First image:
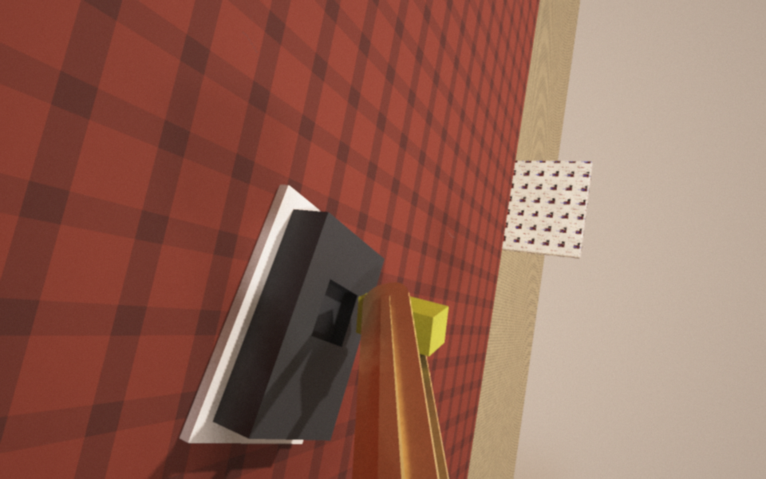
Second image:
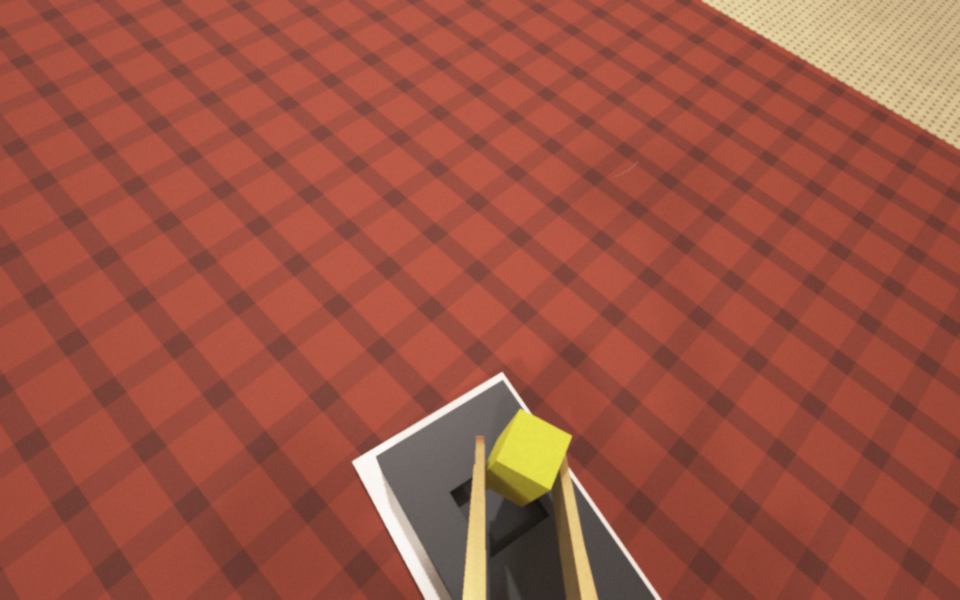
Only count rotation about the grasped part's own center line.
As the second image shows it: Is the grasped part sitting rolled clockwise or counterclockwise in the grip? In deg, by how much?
clockwise, 26 degrees

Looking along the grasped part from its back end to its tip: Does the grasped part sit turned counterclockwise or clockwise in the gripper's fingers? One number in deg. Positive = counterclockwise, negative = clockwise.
-26

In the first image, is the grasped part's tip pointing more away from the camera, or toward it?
away
